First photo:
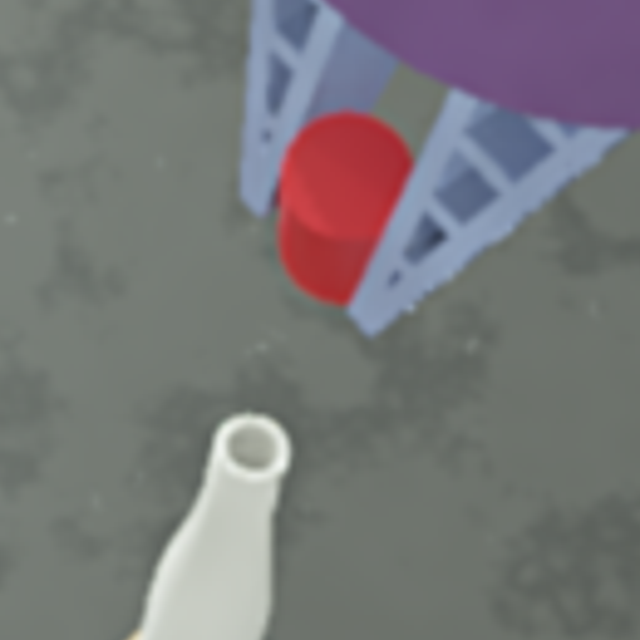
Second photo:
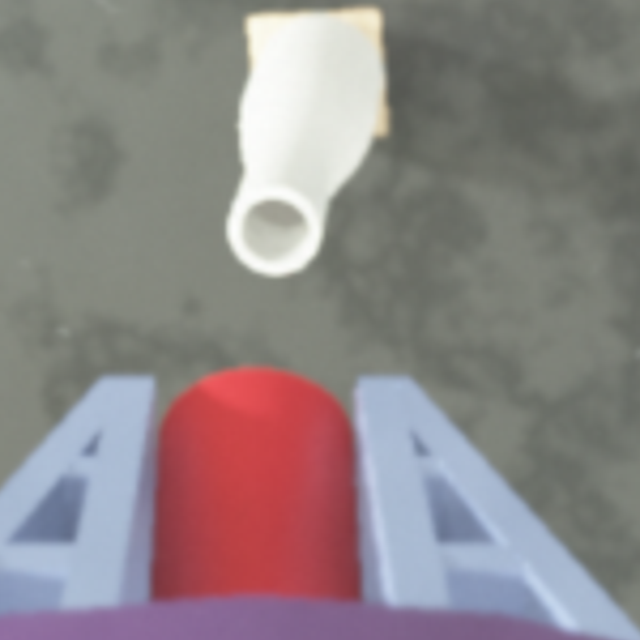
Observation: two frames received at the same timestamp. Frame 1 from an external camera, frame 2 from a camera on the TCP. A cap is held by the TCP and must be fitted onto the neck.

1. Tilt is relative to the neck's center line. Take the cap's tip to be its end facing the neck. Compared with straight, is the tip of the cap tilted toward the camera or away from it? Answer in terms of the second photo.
The tip is tilted 14° toward the camera.

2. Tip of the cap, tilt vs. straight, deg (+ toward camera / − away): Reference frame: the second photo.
14°

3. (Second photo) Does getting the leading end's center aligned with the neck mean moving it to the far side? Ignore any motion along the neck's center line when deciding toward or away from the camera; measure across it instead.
yes

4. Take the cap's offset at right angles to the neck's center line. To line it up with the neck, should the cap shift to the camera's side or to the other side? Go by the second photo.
the other side

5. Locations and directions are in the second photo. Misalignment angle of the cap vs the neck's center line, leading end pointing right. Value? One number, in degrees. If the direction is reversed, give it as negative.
-10

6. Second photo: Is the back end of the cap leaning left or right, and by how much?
Right, 10°

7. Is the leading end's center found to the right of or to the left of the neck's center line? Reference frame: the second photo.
right

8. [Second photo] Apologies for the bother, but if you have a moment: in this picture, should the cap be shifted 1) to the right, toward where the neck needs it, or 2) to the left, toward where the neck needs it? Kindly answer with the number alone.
2
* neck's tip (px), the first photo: (252, 447)
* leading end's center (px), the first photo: (342, 243)
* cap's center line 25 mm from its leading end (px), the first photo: (347, 184)
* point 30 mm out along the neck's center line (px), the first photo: (281, 340)
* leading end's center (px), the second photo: (256, 441)
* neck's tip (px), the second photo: (274, 230)
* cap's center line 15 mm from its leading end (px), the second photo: (256, 566)
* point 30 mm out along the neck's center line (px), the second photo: (244, 330)
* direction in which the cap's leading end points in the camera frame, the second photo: [0.00, -0.69, 0.73]
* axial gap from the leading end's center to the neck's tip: 59 mm
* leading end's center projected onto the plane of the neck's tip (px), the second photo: (311, 218)
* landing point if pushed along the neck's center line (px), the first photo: (280, 461)

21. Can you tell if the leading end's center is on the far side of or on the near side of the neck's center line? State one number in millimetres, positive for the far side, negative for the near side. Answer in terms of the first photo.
-1
